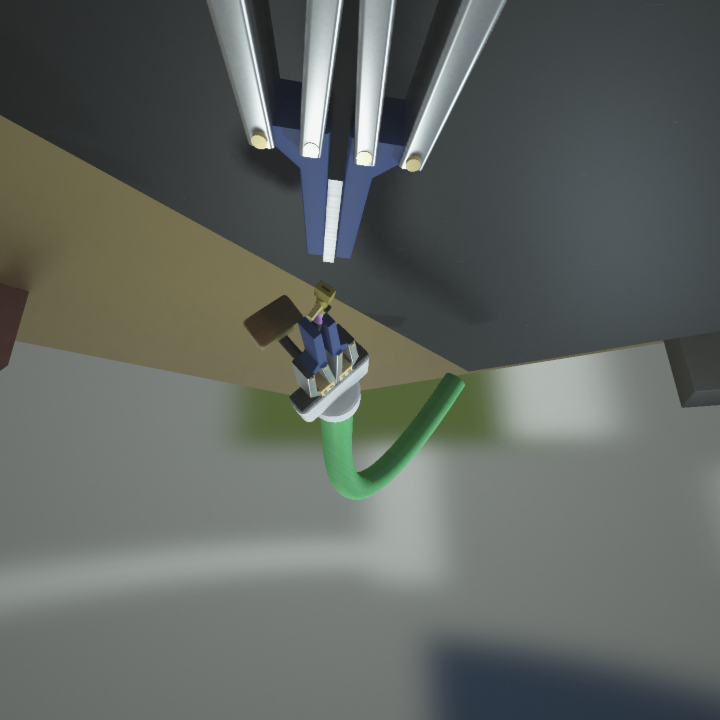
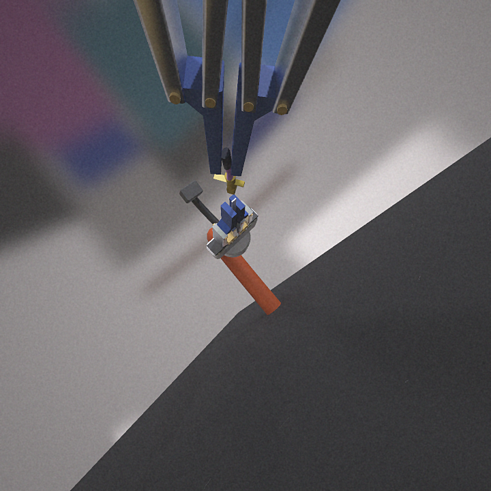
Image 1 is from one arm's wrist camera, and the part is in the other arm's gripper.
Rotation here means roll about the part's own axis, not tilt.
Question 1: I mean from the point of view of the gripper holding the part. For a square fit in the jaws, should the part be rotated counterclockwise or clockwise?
counterclockwise
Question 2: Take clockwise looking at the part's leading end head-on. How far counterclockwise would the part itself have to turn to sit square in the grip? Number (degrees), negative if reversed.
-14
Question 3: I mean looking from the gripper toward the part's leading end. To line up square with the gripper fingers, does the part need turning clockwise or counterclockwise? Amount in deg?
counterclockwise, 14 deg
